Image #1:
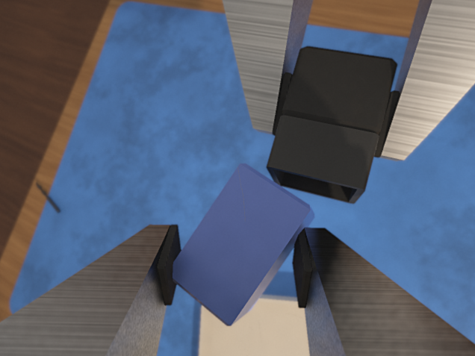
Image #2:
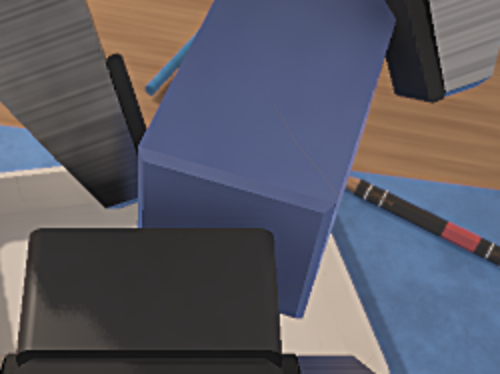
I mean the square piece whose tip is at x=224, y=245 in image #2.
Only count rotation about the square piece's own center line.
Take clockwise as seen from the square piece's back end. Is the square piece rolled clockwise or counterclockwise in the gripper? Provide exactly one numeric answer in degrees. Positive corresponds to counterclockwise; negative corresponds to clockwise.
17.0

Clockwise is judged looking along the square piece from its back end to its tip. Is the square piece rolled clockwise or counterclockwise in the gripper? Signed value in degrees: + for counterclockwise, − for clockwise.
17.0

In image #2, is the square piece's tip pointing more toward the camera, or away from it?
toward

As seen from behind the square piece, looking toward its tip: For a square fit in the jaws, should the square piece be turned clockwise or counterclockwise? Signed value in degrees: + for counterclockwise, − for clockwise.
-17.0
